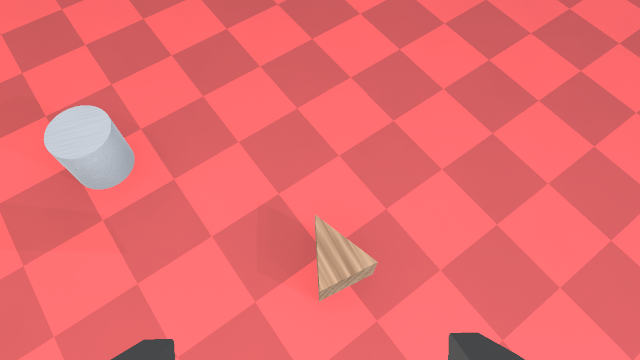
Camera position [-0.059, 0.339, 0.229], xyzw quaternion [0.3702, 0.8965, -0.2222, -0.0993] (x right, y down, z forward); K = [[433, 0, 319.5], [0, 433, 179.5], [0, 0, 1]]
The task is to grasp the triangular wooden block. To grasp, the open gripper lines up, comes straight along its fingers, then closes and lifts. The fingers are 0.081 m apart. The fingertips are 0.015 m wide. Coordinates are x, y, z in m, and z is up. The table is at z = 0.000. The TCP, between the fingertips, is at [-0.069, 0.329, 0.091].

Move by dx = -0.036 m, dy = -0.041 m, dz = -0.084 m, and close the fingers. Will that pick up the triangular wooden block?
Yes.
